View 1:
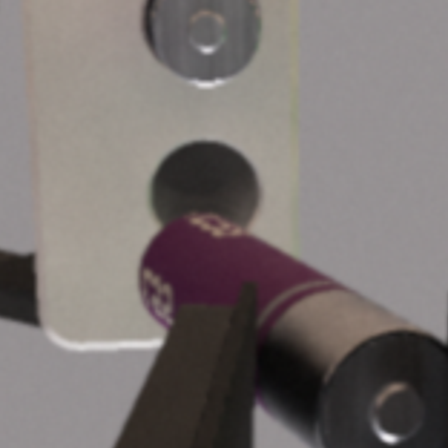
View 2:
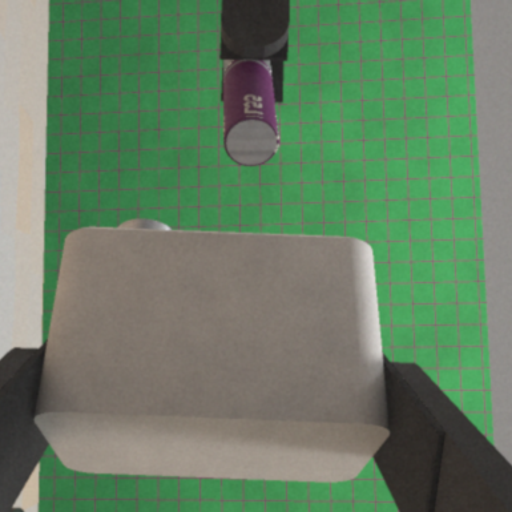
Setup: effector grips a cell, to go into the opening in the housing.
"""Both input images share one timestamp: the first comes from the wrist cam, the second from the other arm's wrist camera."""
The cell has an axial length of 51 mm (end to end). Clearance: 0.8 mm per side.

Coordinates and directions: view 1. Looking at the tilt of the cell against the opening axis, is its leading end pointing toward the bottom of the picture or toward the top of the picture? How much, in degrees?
1° down

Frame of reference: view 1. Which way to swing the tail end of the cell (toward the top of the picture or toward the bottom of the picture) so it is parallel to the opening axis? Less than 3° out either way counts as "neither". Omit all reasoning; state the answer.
neither

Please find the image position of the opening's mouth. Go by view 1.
(205, 194)

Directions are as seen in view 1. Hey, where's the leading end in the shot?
(196, 273)

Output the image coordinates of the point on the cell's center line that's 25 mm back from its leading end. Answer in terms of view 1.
(279, 330)

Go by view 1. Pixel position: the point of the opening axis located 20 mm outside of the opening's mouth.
(212, 227)

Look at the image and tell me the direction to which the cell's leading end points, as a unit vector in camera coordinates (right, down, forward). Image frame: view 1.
[-0.43, -0.22, 0.88]

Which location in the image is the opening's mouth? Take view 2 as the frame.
(250, 293)

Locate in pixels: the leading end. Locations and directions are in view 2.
(251, 143)

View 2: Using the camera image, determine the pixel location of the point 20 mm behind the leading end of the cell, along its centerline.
(249, 106)

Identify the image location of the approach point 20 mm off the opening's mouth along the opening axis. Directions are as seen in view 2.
(250, 222)

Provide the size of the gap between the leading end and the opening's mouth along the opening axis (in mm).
43.0

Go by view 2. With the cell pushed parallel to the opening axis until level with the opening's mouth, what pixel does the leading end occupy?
(249, 286)

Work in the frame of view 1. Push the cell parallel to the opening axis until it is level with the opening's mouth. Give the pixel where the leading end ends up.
(184, 193)
